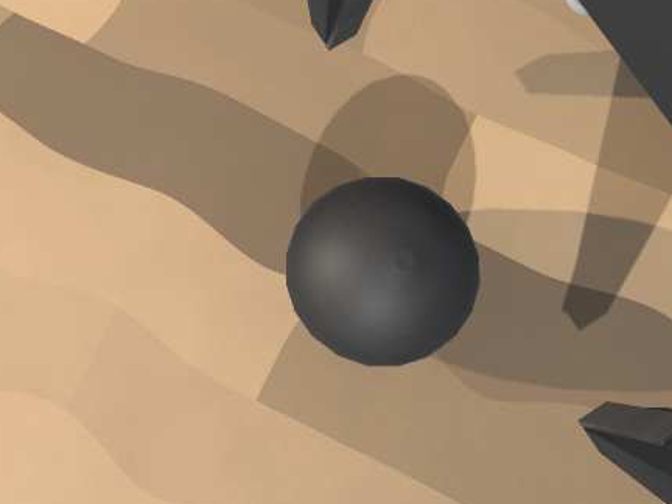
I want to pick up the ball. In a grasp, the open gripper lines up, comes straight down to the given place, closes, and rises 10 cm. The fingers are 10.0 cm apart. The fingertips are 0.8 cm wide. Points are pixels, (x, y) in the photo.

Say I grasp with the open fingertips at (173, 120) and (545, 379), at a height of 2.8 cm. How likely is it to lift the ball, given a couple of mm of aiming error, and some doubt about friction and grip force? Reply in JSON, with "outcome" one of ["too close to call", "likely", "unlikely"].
{"outcome": "too close to call"}
